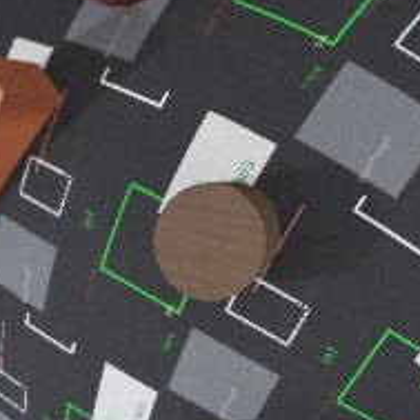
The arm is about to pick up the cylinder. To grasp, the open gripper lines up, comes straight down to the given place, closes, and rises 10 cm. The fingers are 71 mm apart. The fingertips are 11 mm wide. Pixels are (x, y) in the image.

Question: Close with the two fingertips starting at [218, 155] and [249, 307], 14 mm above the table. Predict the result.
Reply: It's held firmly, and lifts cleanly.
